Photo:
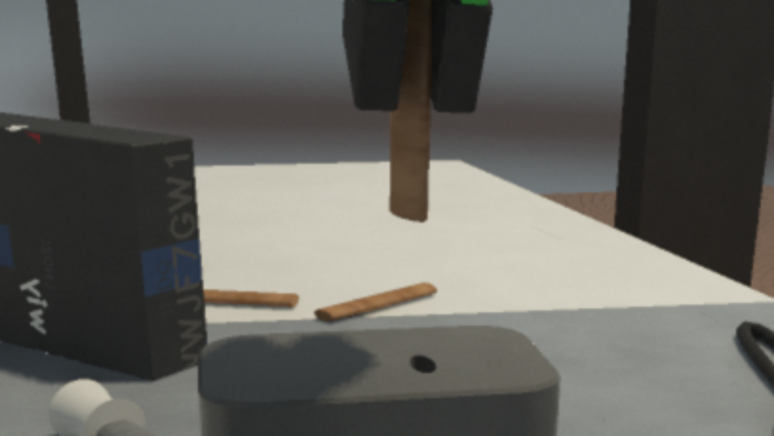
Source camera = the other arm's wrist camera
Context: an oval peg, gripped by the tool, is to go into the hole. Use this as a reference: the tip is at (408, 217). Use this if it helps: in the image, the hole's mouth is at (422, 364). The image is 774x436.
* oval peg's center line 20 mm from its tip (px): (410, 93)
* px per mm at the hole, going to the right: 6.0
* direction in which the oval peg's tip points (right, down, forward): [-0.06, 0.92, 0.39]
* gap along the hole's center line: 23.0 mm
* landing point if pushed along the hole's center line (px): (408, 348)

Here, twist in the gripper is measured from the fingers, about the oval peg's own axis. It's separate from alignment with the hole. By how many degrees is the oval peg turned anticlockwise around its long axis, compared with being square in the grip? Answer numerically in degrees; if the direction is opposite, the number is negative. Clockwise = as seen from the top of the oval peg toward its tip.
27

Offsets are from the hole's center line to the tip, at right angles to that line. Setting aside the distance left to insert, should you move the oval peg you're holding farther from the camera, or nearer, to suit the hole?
Nearer

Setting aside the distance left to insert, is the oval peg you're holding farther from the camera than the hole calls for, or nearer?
Farther

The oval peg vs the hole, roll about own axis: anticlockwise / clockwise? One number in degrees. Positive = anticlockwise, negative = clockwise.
27

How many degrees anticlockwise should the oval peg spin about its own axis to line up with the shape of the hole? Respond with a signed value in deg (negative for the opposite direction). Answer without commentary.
-27

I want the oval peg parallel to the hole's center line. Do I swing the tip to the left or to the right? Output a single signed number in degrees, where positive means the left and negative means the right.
-1
